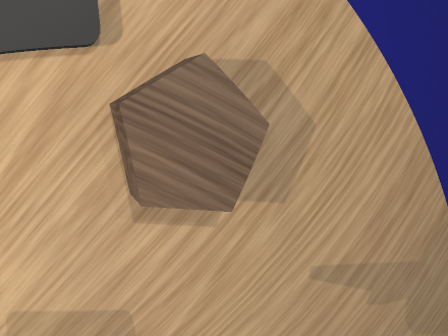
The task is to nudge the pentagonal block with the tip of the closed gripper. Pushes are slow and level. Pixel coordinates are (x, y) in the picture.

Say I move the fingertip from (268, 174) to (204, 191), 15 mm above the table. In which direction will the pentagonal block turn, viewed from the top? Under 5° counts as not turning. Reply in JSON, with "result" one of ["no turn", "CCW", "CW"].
{"result": "CW"}
